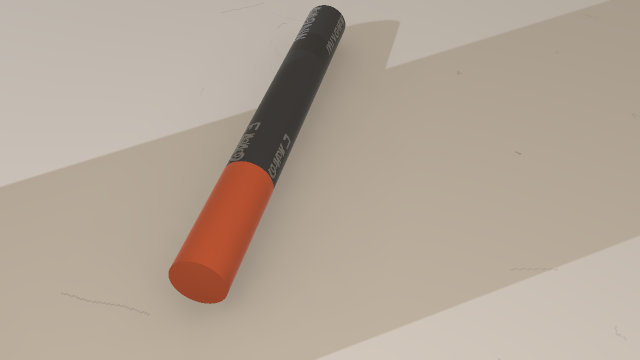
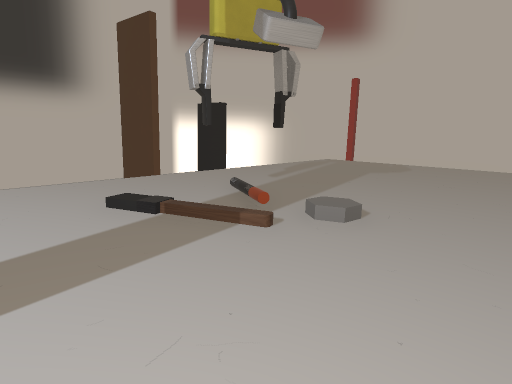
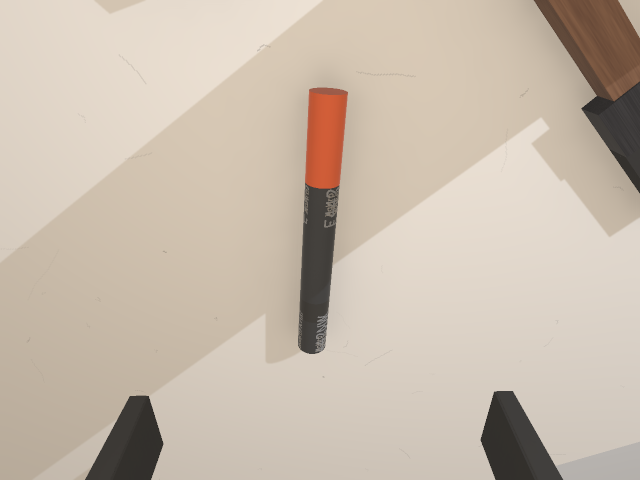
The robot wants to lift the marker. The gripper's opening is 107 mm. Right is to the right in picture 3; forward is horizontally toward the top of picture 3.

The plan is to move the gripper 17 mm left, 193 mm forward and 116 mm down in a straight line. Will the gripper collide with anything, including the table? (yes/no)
yes
